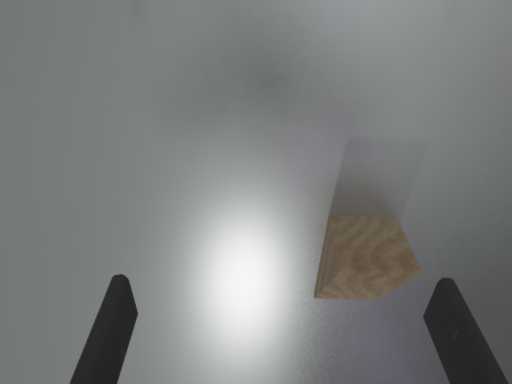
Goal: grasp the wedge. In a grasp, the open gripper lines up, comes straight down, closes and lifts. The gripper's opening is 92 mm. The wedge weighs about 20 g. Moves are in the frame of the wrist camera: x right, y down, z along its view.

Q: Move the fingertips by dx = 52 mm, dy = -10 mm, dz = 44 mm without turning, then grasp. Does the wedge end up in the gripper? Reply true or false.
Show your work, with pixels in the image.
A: Open fingertips: [289, 242] and [505, 244]
Their height above the table: 17 mm
Way in: clear.
The fingers overlap it by 15 mm from their tips.
Width at the pads: 32 mm
Once gripped, the pads press on it about 5° from head-on.
Weight: about 20 g
Center of mass: [359, 264], 17 mm horizontally from the middle of where it's gripped
The pads can hold that.
Answer: true

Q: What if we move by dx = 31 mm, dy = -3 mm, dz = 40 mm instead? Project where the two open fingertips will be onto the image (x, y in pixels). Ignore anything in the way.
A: [239, 261] and [460, 264]

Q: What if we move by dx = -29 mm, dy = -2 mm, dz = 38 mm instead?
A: [93, 265] and [317, 268]

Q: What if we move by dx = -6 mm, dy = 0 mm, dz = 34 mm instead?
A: [146, 271] and [375, 273]
